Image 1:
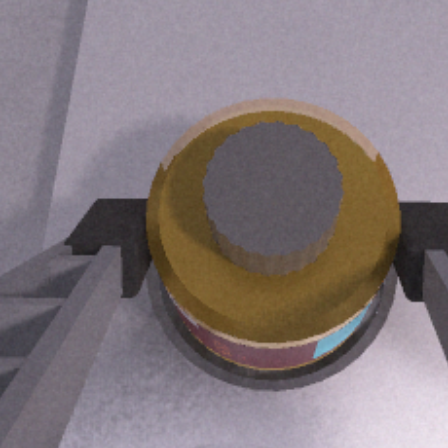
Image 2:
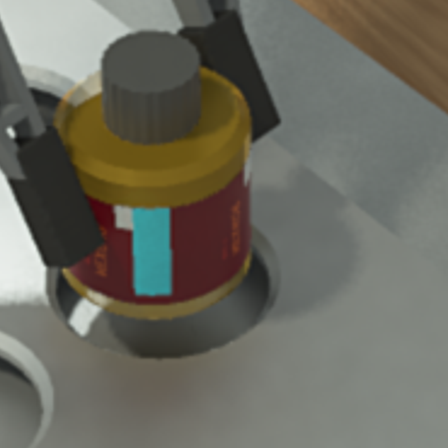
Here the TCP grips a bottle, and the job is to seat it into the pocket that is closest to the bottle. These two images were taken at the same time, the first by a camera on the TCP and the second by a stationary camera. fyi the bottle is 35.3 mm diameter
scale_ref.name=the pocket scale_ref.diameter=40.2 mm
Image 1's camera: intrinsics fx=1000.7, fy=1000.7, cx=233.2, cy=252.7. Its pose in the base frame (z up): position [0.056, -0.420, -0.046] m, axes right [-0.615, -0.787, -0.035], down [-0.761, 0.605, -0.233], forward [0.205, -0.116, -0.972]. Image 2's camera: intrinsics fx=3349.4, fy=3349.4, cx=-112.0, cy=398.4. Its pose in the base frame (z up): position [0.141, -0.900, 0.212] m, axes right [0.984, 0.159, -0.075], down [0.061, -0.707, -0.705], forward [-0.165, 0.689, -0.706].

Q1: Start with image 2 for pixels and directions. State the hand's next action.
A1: It's lined up and straight, so slide it straight in.
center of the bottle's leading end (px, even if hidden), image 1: (271, 269)
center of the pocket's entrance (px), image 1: (271, 264)
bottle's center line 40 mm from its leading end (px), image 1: (272, 205)
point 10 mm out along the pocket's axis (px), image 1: (271, 251)
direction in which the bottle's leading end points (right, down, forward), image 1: [0.03, 0.23, 0.97]
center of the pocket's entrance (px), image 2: (162, 276)
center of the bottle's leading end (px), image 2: (155, 261)
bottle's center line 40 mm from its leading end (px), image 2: (150, 96)
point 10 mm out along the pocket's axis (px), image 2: (161, 236)
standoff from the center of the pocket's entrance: 2.9 mm
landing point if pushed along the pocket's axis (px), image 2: (156, 272)
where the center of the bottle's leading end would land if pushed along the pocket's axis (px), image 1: (271, 272)
